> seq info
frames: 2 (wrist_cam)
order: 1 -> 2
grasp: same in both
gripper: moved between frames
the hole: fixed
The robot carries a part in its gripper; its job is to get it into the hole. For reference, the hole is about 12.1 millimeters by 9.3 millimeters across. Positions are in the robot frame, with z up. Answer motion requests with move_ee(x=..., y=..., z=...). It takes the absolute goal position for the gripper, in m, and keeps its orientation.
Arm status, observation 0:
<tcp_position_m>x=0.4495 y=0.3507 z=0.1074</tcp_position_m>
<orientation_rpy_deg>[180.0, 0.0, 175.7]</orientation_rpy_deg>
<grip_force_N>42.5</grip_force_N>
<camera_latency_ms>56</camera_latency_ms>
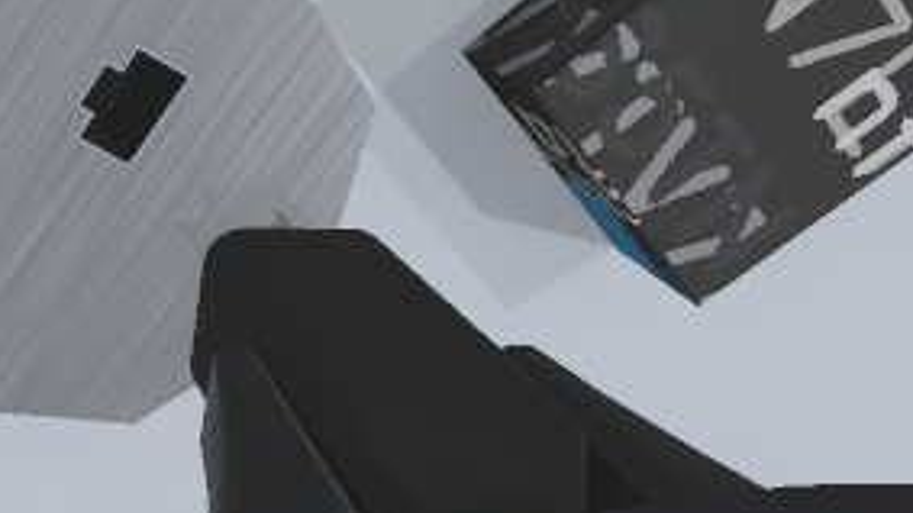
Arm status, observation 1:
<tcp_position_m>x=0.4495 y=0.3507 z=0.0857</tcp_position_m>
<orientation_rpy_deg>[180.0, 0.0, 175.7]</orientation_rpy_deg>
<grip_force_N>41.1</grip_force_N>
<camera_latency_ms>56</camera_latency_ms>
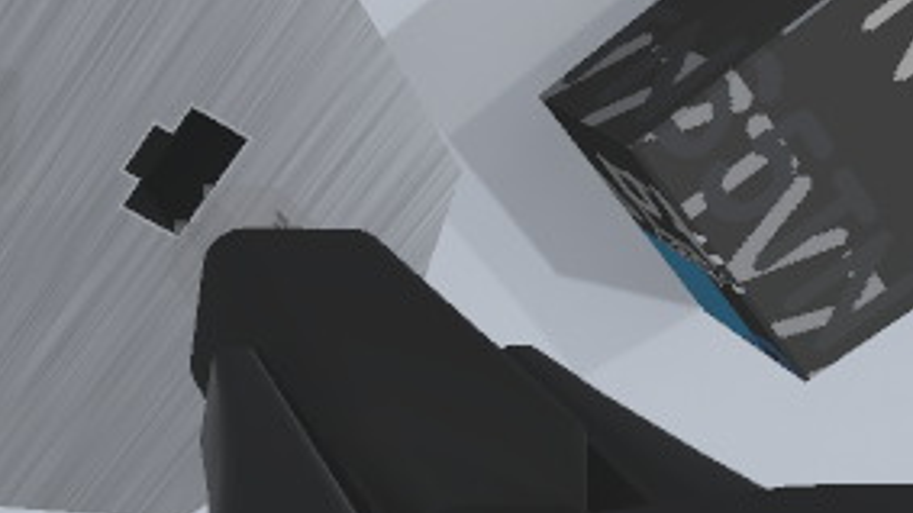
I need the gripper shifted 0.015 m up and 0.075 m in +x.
move_ee(x=0.5245, y=0.3507, z=0.1007)
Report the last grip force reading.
41.1 N
